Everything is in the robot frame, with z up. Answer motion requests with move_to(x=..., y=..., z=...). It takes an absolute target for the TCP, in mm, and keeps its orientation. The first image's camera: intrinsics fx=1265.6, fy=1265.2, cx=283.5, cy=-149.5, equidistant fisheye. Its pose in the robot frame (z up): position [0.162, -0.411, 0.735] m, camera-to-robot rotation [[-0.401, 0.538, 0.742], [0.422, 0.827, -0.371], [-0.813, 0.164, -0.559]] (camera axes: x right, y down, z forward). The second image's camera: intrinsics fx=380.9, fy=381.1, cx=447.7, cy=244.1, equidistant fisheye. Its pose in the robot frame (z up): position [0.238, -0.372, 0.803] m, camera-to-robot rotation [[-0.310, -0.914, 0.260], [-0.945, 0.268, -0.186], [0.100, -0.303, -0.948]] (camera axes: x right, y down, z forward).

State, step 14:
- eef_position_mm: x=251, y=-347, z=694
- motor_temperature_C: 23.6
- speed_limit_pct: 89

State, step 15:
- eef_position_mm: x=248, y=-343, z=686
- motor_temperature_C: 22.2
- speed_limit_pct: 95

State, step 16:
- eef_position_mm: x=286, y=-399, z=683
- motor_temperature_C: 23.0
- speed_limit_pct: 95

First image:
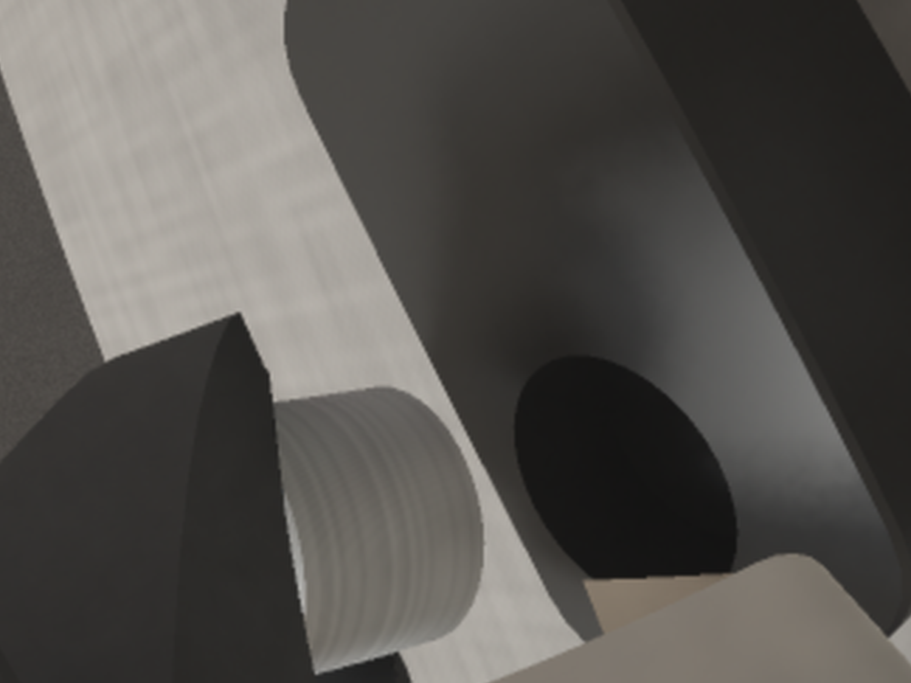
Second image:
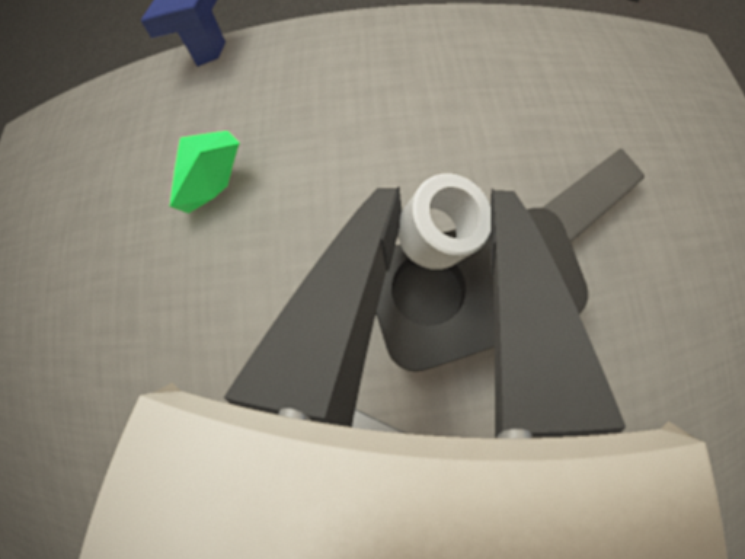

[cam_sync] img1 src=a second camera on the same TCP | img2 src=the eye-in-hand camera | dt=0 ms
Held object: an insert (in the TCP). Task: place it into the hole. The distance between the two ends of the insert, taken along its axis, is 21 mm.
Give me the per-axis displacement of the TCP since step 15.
x=38, y=-56, z=-3

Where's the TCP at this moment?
x=286, y=-399, z=683

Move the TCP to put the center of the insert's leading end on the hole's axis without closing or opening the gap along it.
move_to(x=269, y=-392, z=683)
